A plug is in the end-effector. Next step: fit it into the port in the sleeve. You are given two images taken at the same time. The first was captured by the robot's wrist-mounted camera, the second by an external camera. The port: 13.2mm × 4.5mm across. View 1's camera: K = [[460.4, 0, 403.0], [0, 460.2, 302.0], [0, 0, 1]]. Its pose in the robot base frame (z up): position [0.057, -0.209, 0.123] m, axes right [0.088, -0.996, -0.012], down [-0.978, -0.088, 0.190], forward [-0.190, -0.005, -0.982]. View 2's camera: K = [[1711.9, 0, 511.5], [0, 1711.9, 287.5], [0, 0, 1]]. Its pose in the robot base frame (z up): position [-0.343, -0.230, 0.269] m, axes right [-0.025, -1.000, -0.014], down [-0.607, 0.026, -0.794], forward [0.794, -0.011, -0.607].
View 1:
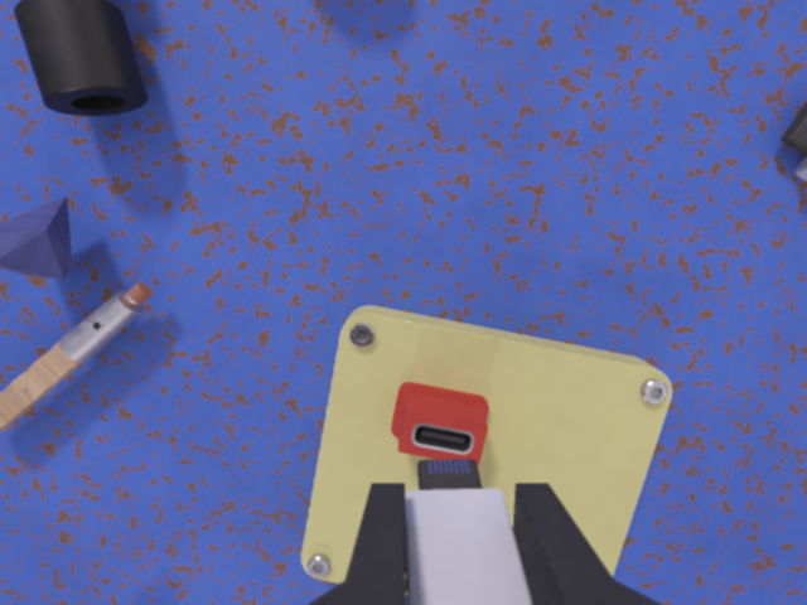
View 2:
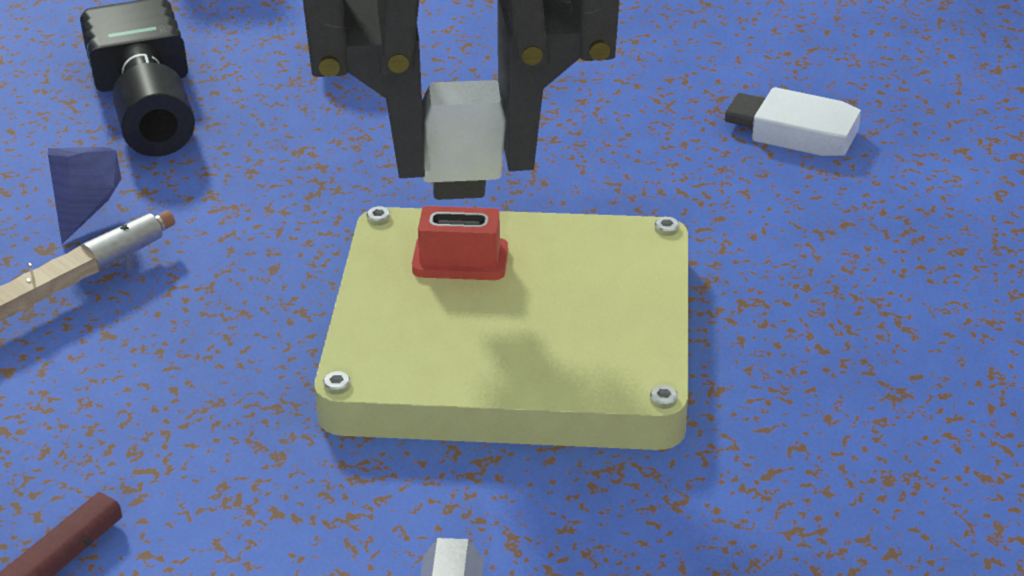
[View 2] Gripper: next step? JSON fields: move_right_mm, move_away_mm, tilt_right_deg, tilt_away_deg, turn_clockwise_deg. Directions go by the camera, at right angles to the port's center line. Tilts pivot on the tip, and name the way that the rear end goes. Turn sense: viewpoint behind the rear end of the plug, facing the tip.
{"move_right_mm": -0.3, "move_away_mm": 1.5, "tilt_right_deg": -4, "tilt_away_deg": 17, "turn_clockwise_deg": 11}
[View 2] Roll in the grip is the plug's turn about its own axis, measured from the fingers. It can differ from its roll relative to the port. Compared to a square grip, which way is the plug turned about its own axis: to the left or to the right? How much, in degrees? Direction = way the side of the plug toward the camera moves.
0°
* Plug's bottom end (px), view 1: (446, 465)
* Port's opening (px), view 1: (442, 438)
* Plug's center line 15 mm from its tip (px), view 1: (456, 528)
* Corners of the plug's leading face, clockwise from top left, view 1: (417, 459), (477, 457), (475, 471), (416, 472)
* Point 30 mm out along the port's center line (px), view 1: (455, 524)
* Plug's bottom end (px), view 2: (459, 193)
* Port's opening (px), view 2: (458, 219)
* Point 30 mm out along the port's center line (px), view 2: (454, 116)
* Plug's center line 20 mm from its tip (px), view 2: (462, 139)
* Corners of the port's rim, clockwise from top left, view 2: (433, 213), (486, 215), (484, 225), (431, 223)
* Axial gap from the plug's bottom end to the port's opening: 8.9 mm
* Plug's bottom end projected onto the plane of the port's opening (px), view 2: (460, 222)
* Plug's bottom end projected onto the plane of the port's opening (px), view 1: (443, 444)
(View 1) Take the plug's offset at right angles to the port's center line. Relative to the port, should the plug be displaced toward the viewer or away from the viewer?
Toward the viewer
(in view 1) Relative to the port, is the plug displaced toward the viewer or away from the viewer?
Away from the viewer
